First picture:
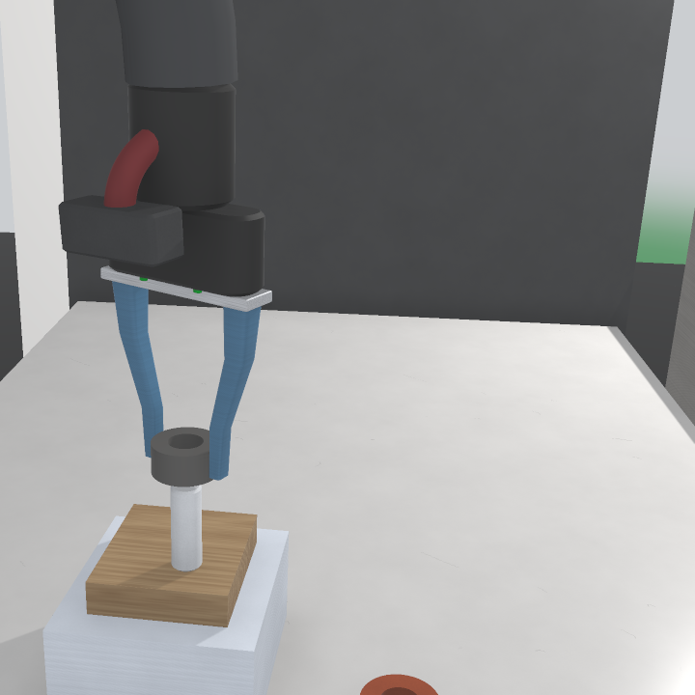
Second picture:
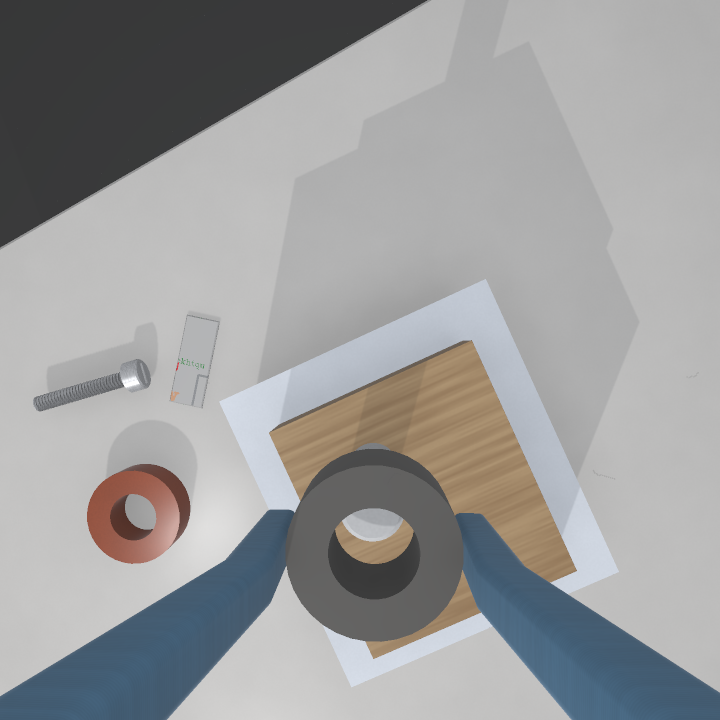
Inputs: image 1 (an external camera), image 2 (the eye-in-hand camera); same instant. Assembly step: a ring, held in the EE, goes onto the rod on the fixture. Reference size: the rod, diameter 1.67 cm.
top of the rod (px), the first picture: (185, 485)
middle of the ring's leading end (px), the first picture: (185, 471)
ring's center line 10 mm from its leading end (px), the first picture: (185, 454)
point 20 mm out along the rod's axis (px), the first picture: (185, 451)
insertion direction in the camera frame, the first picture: [-0.04, 0.94, 0.33]
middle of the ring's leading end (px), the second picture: (374, 524)
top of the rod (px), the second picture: (372, 510)
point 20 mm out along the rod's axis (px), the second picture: (371, 539)
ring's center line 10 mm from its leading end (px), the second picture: (374, 540)
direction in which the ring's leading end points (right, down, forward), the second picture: [0.03, -0.03, 1.00]
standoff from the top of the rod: 8.1 mm
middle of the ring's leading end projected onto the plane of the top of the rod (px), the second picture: (374, 513)
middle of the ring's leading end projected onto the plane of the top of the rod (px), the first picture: (186, 484)
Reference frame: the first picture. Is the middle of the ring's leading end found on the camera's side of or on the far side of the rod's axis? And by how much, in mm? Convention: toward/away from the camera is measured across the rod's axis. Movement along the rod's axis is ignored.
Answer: 1.0 mm to the far side
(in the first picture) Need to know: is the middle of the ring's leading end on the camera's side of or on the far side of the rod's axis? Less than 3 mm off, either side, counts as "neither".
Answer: neither
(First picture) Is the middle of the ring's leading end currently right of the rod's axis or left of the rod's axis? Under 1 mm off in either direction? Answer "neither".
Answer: neither
